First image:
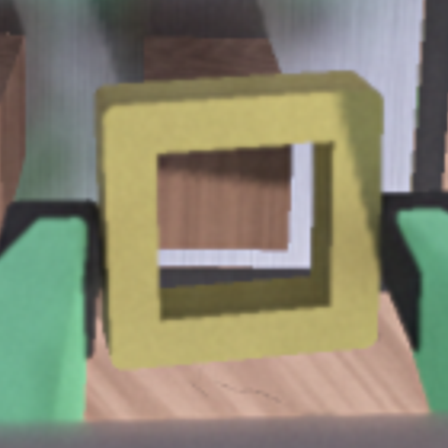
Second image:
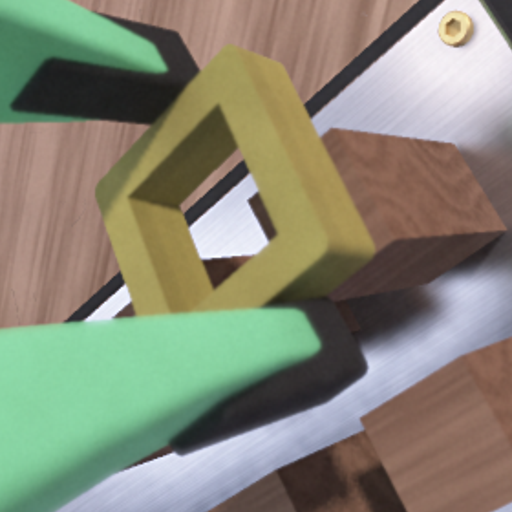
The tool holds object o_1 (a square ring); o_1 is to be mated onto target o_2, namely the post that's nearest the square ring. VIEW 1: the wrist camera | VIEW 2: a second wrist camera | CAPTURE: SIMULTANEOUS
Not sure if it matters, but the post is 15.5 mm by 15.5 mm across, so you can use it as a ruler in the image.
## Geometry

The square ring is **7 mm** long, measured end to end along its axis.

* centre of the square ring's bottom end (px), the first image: (229, 204)
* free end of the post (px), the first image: (217, 179)
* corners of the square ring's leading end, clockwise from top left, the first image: (93, 84), (360, 68), (355, 315), (101, 337)
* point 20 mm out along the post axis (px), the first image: (228, 249)
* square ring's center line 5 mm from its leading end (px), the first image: (240, 222)
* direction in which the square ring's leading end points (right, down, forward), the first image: [-0.16, -0.29, 0.94]
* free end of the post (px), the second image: (316, 218)
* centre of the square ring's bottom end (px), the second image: (248, 221)
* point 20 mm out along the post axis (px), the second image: (197, 222)
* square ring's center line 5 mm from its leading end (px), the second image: (214, 216)
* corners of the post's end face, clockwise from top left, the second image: (247, 200), (331, 127), (394, 239), (302, 307)
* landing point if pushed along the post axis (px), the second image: (307, 219)
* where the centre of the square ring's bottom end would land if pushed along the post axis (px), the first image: (223, 169)
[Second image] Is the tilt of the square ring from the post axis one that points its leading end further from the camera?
no
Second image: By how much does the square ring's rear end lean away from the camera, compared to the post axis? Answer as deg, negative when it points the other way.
4
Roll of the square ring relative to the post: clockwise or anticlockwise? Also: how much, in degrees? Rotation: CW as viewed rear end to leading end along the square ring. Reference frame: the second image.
anticlockwise, 2°
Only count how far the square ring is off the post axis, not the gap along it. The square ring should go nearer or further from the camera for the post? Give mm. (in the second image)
Nearer, 1 mm.
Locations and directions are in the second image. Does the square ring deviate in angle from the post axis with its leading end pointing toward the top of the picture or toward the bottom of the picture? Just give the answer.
down
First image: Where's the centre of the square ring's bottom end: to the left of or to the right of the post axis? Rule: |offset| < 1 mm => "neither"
neither
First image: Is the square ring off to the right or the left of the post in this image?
The right
